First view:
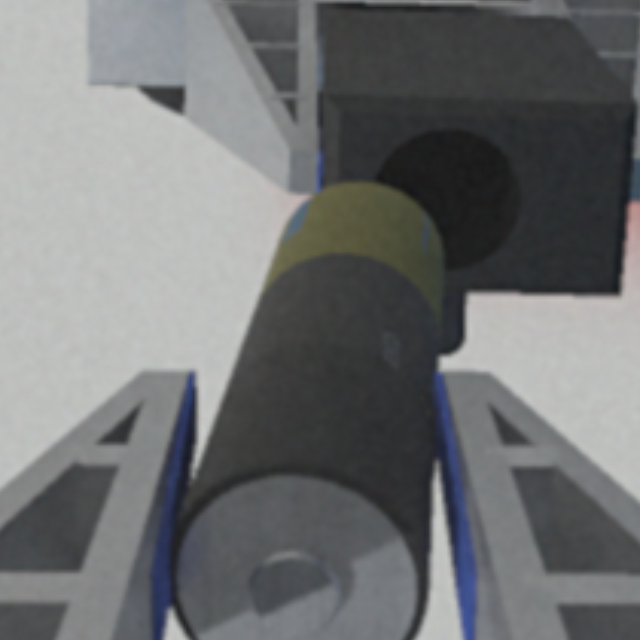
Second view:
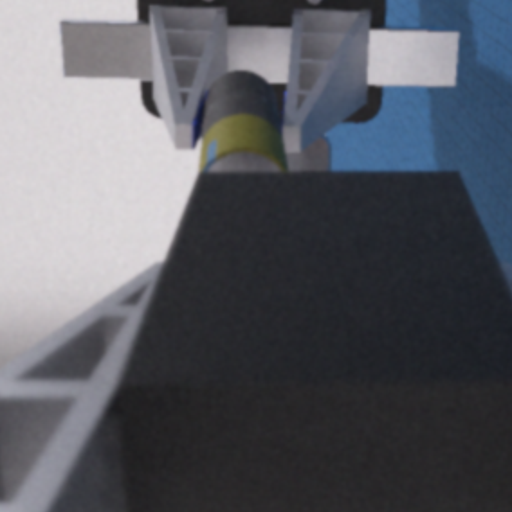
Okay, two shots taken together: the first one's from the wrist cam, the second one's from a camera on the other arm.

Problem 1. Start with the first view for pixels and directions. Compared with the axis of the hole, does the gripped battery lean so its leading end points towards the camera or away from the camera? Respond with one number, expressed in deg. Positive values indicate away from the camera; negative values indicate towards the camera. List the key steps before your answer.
Leading end at (360,260)
50 mm back along its center line: (316,480)
If it were straight, that would be at (375,483)
The difference has a component of 10.5 px towards the camera
At about 11.63 px/mm, that's 10.5 / 11.63 = 0.9 mm
Its back end leans asin(0.9 / 50) = 1° that way, so its leading end points away from the camera
Answer: 1

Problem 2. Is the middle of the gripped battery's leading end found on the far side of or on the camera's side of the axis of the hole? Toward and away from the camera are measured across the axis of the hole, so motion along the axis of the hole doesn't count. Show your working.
Leading end at (360,260), hole at (446,200)
Gap along the axis ≈ 28.4 mm
Pushed straight in, it lands at (354,183)
Its miss has a component of 31.4 px towards the camera
Scale that way ≈ 7.46 px/mm
Offset = 31.4 / 7.46 = 4.2 mm
Answer: Camera's side

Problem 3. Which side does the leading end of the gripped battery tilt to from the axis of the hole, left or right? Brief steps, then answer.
Leading end at (360,260)
50 mm back along its center line: (316,480)
If it were straight, that would be at (375,483)
The difference has a component of 57.5 px left
At about 12.83 px/mm, that's 57.5 / 12.83 = 4.5 mm
Its back end leans asin(4.5 / 50) = 5° that way, so its leading end points right
Answer: Right
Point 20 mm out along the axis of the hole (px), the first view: (459,254)
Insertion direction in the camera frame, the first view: [0.00, -0.27, 0.96]
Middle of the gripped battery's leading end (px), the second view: (244,193)
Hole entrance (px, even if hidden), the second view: (303,245)
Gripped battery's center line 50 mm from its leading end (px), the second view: (241,120)
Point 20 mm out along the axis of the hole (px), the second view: (305,199)
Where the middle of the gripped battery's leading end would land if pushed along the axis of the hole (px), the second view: (229,256)

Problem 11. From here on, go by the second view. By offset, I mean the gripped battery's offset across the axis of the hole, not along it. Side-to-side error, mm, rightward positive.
-11.4 mm
